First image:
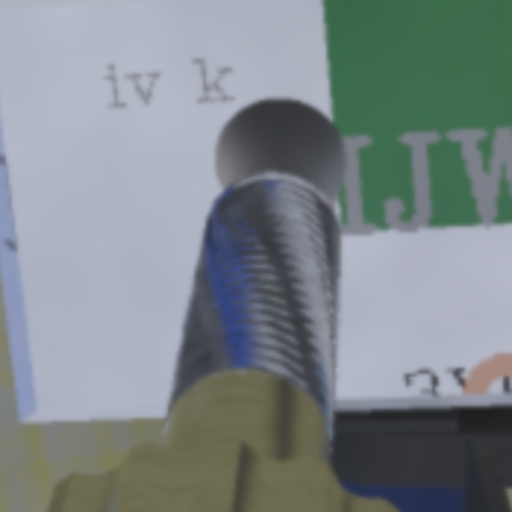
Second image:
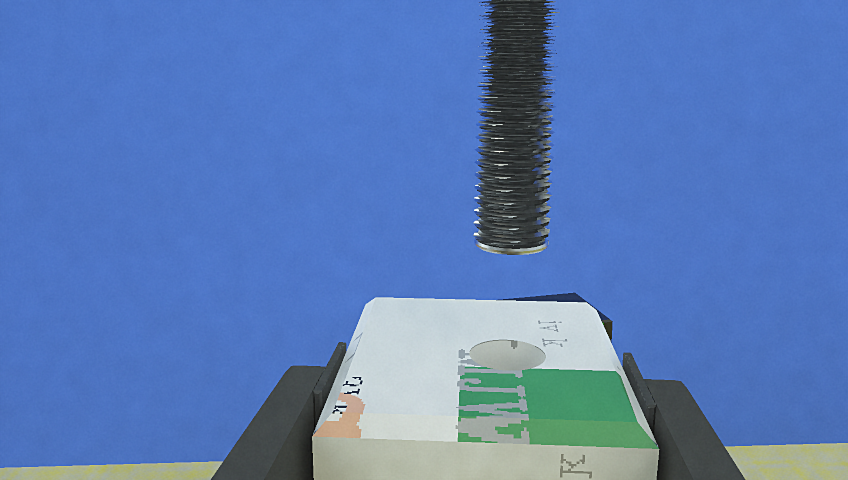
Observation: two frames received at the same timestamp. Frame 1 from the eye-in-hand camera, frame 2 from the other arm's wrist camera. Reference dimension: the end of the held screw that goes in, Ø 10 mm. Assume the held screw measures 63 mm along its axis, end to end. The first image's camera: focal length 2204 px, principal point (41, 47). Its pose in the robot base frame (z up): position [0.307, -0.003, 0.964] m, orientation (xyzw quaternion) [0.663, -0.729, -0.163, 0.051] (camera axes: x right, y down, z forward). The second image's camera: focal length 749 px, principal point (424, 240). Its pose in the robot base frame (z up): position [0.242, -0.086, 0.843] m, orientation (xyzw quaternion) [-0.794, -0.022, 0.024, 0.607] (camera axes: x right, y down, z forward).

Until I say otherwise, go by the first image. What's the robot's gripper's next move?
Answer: It's lined up and straight, so push it straight in.
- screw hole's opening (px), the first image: (280, 160)
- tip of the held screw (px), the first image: (272, 234)
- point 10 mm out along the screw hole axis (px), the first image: (274, 206)
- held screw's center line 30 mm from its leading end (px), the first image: (249, 425)
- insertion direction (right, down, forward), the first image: [0.15, -0.29, 0.94]
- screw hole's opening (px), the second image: (507, 354)
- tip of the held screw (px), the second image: (511, 245)
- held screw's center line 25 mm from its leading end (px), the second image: (517, 46)
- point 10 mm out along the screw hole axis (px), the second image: (509, 284)
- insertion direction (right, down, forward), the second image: [0.00, 0.97, 0.26]
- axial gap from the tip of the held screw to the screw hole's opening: 15.4 mm
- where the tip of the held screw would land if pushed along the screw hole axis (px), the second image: (507, 354)
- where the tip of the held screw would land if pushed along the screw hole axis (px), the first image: (282, 160)
